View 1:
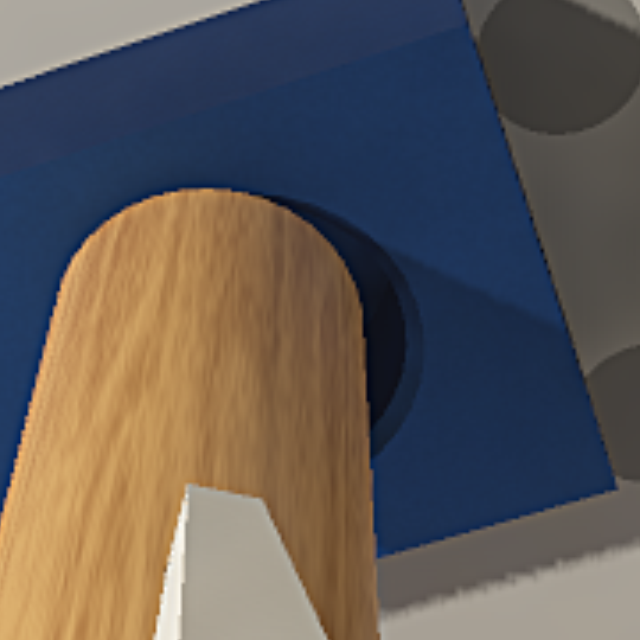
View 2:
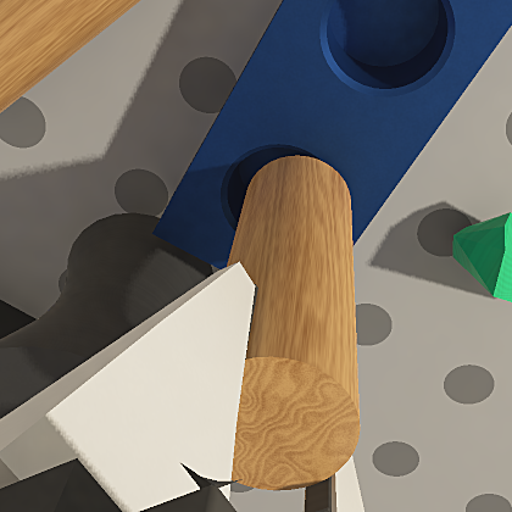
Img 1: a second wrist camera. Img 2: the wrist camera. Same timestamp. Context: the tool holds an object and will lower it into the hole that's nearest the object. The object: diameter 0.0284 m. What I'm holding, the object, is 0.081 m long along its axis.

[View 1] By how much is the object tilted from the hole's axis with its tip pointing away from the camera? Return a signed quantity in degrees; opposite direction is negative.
1
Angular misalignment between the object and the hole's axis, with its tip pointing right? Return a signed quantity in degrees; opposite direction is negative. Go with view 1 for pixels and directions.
1
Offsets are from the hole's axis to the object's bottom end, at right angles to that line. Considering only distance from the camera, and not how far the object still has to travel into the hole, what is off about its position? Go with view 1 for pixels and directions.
It is too close to the camera
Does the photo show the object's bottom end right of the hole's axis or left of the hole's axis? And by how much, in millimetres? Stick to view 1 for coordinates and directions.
Left, 3.8 mm
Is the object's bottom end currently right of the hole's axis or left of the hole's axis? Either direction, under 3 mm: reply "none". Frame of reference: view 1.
Left
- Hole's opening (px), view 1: (249, 353)
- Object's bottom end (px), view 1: (208, 331)
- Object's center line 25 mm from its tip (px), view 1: (194, 470)
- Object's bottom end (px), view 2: (298, 204)
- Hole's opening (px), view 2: (280, 199)
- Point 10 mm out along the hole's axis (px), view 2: (276, 217)
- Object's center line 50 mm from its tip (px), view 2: (285, 315)
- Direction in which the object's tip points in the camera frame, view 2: [0.04, -0.39, 0.92]
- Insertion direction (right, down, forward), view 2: [0.07, -0.40, 0.91]
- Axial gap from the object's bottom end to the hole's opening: 2.0 mm
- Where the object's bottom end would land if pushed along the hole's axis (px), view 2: (298, 200)
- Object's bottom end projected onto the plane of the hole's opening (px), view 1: (209, 321)
